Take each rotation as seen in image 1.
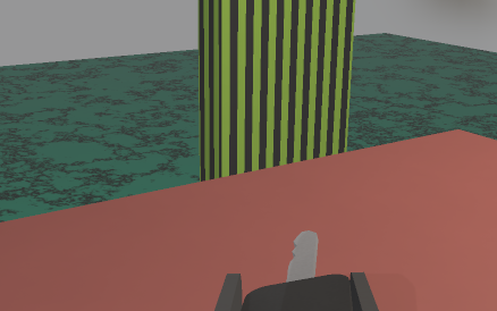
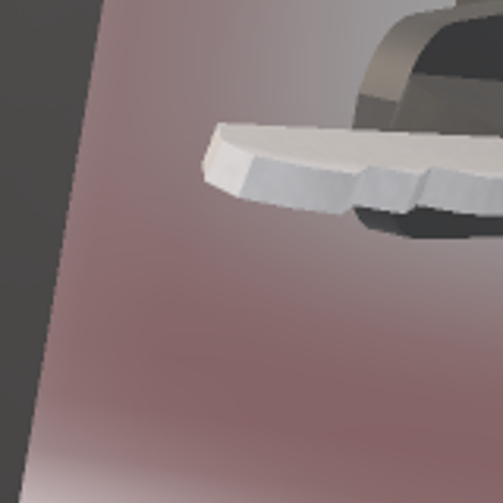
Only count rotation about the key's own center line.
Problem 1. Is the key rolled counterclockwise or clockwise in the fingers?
Counterclockwise

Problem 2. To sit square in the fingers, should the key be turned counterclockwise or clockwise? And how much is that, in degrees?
Clockwise, 12°

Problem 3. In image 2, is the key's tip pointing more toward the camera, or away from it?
Toward
